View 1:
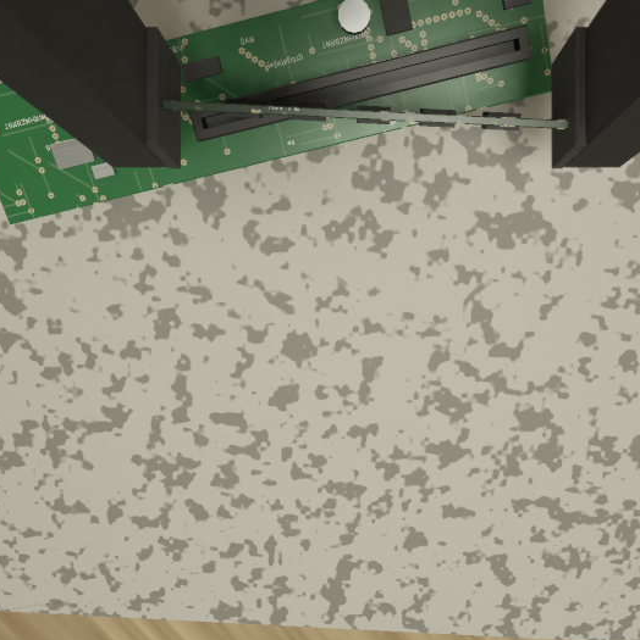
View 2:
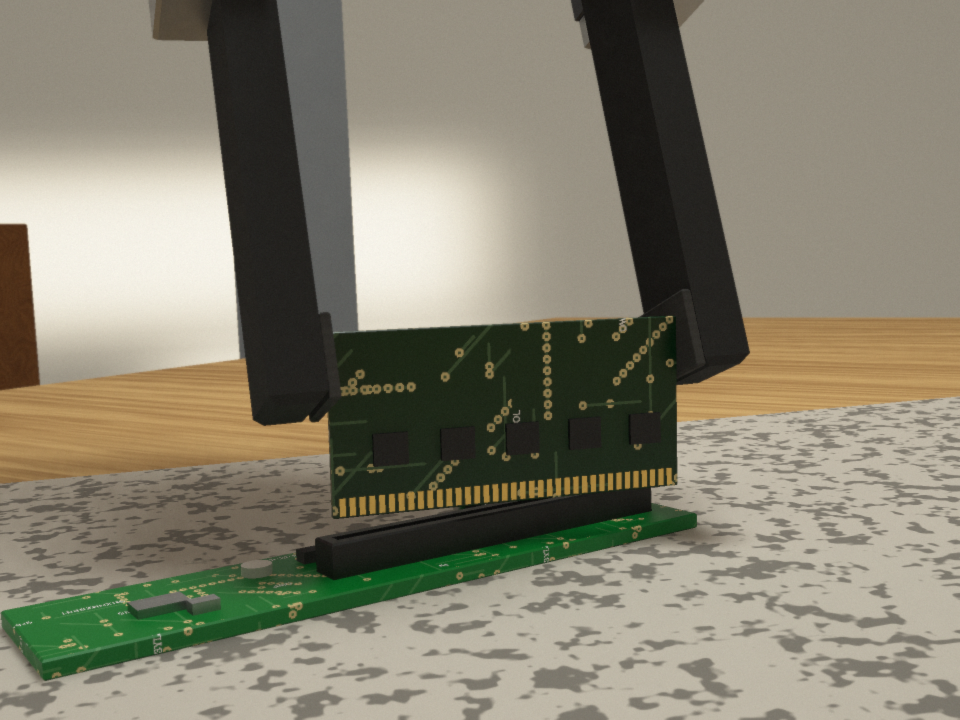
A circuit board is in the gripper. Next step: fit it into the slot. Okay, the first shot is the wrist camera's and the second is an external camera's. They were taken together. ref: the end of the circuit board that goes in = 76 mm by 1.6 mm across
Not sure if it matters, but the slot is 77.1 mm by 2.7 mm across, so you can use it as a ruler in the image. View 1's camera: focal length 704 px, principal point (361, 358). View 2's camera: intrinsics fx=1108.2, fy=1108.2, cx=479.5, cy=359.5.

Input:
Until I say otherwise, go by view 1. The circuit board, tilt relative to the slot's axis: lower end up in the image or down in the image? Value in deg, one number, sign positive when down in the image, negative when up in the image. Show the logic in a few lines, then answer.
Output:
Lower end at (363, 114)
30 mm back along its center line: (366, 114)
If it were straight, that would be at (364, 113)
The difference has a component of 1.2 px down in the image
At about 5.4 px/mm, that's 1.2 / 5.4 = 0.2 mm
Its tail end leans asin(0.2 / 30) = 0° that way
Answer: 0
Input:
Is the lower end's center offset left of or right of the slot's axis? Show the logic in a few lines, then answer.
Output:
Lower end at (363, 114), slot at (358, 84)
Gap along the axis ≈ 2.6 mm
Pushed straight in, it lands at (362, 114)
Its miss has a component of 4.6 px right
Scale that way ≈ 4.2 px/mm
Offset = 4.6 / 4.2 = 1.1 mm
Answer: Right
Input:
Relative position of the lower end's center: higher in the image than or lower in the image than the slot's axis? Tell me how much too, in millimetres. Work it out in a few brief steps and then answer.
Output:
Lower end at (363, 114), slot at (358, 84)
Gap along the axis ≈ 2.6 mm
Pushed straight in, it lands at (362, 114)
Its miss has a component of 29.7 px down in the image
Scale that way ≈ 4.47 px/mm
Offset = 29.7 / 4.47 = 6.6 mm
Answer: 6.6 mm lower
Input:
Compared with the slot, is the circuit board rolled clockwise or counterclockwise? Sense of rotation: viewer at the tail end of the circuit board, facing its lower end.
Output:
Clockwise
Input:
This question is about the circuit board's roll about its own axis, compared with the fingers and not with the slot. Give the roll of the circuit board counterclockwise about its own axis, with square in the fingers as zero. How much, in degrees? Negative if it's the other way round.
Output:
-3
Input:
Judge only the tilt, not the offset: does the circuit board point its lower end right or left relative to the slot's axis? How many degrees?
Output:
1° left
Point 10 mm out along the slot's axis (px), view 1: (358, 82)
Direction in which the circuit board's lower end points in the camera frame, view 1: [-0.02, -0.33, 0.94]
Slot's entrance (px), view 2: (496, 507)
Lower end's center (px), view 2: (512, 500)
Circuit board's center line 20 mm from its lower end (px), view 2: (510, 405)
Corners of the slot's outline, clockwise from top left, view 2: (334, 536), (626, 480), (634, 481), (340, 539)
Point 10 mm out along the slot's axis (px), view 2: (494, 461)
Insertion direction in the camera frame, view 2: [0.04, 0.99, 0.09]
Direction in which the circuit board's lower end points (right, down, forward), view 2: [0.03, 0.99, 0.10]
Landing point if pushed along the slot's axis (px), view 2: (513, 512)
